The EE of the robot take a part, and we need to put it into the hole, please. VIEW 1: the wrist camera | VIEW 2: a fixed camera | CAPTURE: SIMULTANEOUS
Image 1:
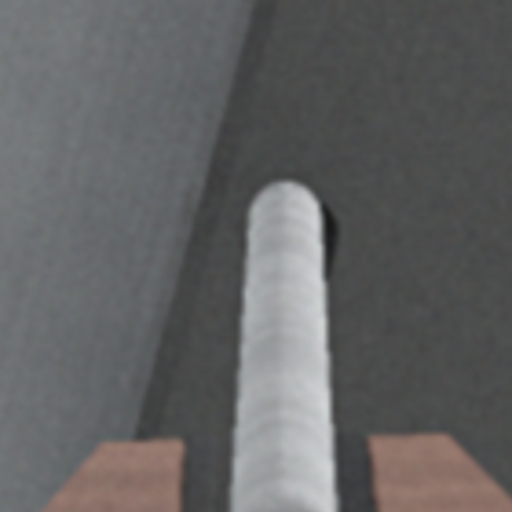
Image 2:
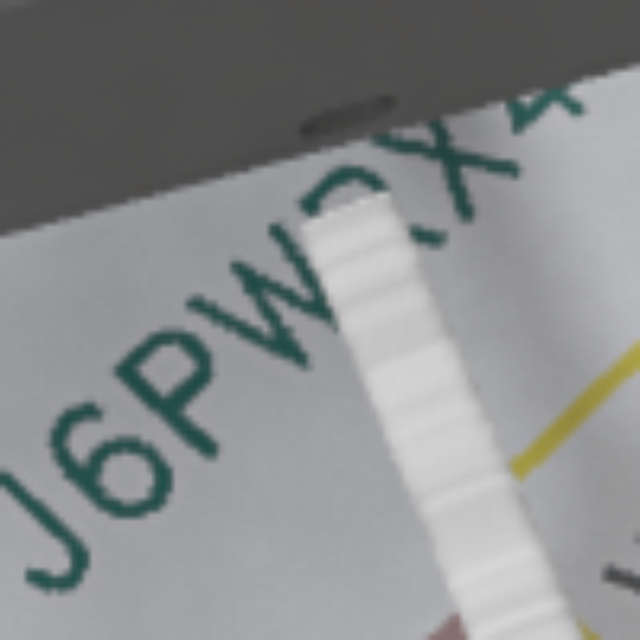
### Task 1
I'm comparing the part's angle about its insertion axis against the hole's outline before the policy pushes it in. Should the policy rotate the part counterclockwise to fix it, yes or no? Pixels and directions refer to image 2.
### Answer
No.
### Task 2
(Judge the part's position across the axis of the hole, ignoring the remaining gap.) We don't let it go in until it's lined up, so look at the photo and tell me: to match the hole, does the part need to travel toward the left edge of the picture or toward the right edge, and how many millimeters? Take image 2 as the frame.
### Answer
Toward the right edge, 4 mm
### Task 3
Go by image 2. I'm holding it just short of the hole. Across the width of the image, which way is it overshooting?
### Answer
To the left.
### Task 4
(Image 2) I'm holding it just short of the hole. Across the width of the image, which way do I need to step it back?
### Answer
To the right.
